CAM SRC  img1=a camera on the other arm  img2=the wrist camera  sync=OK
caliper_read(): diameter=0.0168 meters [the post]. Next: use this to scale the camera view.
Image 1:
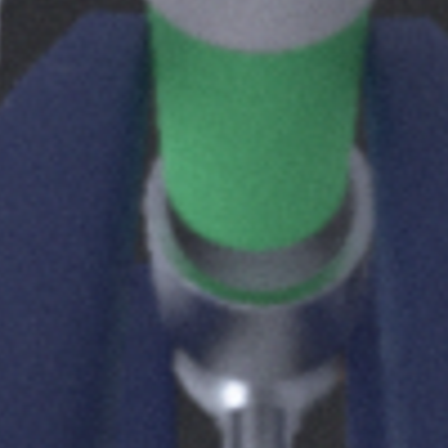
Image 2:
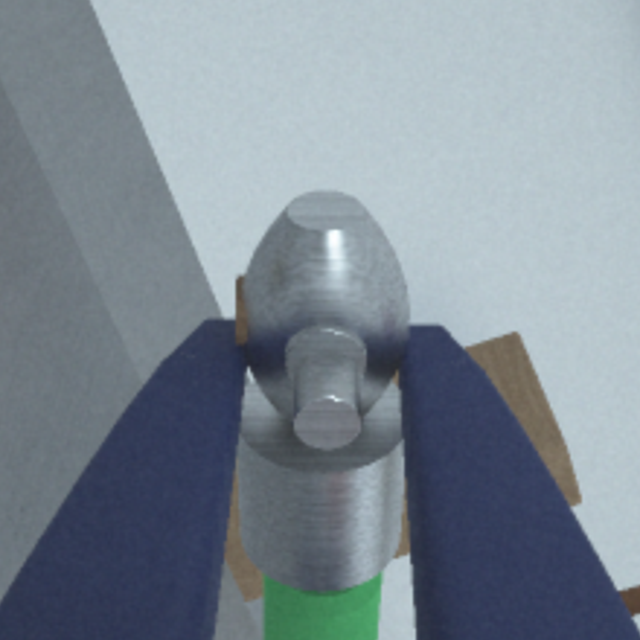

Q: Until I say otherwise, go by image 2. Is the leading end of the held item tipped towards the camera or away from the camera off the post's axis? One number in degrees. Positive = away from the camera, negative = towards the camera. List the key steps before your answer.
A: If it were straight, the held item would be seen about 43° from end-on
It's seen about 43° from end-on
Its rear end leans 43 - 43 = 0°
=> 0
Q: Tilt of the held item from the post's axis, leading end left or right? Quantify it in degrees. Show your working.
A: Leading end at [320, 530]
50 mm back along its center line: [325, 214]
If it were straight, that would be at [329, 215]
The difference has a component of 3.8 px left
At about 9.14 px/mm, that's 3.8 / 9.14 = 0.4 mm
Its rear end leans asin(0.4 / 50) = 0° that way
=> 0°
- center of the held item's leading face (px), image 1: [260, 201]
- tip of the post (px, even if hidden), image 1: [255, 174]
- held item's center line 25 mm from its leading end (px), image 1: [260, 298]
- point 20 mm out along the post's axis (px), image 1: [254, 258]
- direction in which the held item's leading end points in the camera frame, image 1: [-0.01, -0.49, -0.87]
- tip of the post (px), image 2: [322, 560]
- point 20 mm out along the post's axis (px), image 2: [326, 455]
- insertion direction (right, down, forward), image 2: [-0.01, 0.79, 0.62]
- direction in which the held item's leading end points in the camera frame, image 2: [0.00, 0.79, 0.62]
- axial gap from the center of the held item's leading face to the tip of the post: 6.1 mm
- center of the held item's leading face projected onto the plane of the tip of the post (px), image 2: [319, 560]
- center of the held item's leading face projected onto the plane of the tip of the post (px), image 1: [261, 173]
